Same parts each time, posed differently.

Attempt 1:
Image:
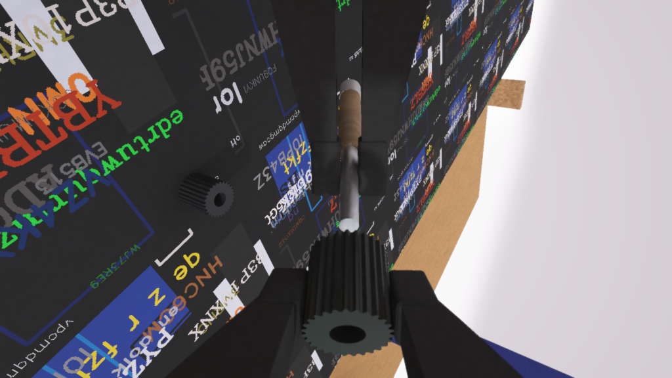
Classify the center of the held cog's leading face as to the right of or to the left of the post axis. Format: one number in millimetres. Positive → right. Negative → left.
0.0

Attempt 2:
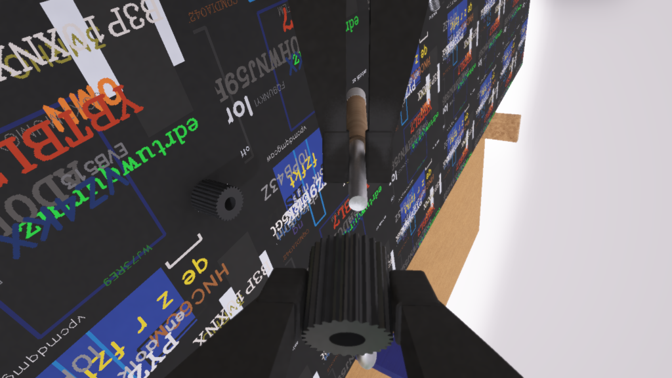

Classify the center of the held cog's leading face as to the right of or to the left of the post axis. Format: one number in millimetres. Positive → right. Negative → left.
-2.7

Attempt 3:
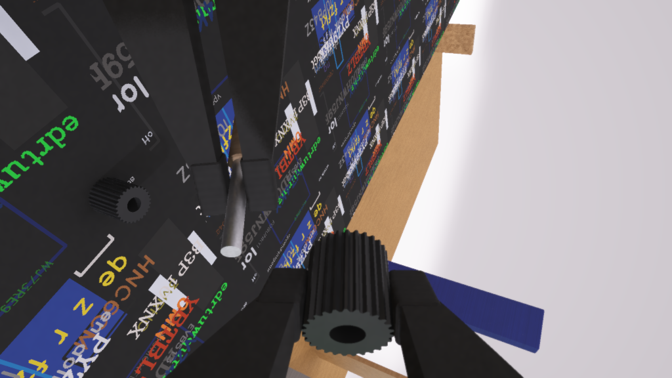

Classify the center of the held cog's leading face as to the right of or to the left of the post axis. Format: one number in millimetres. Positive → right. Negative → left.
+31.1

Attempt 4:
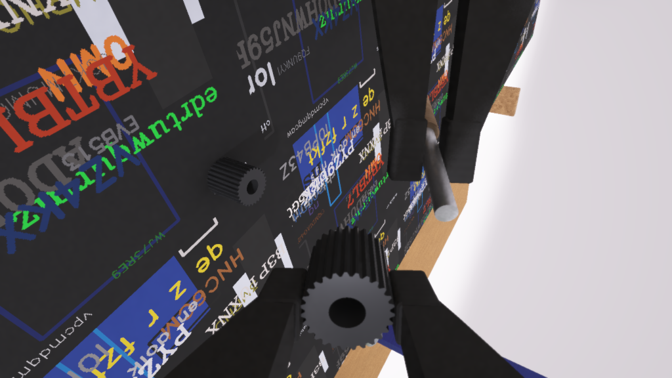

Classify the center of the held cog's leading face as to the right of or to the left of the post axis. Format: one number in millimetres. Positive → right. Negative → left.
-25.7

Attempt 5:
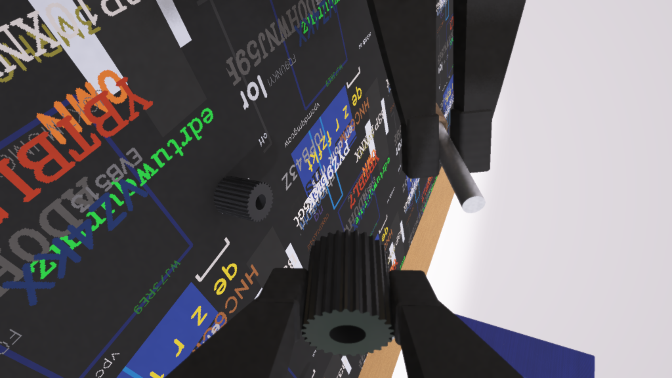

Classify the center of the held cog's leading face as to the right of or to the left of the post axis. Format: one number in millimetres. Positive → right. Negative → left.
-33.4

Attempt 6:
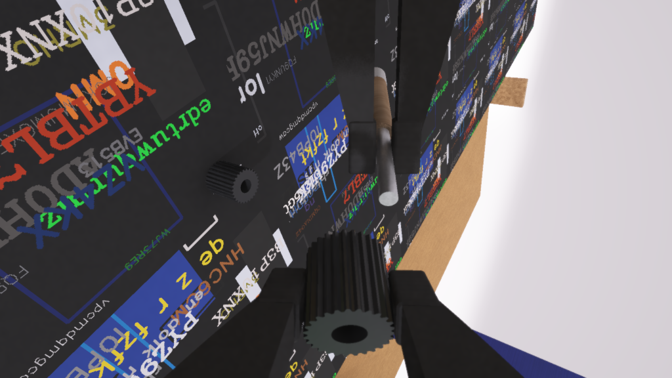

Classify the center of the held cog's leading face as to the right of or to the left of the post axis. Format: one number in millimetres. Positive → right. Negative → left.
-12.5

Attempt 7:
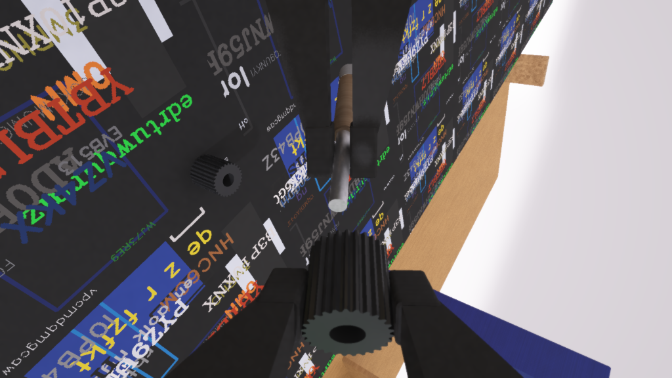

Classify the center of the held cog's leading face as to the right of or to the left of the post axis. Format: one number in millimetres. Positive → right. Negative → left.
+4.0

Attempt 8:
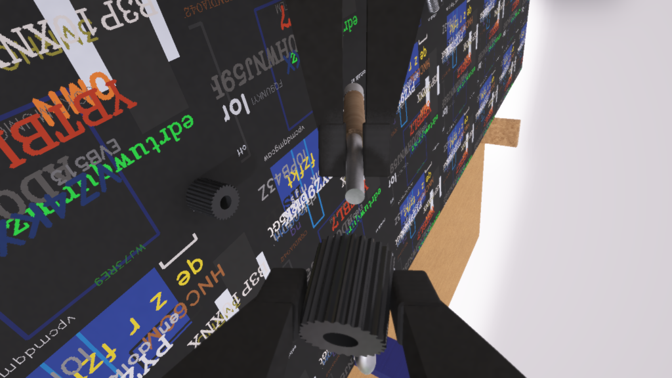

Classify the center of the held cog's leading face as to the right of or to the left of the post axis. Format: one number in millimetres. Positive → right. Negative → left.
0.0
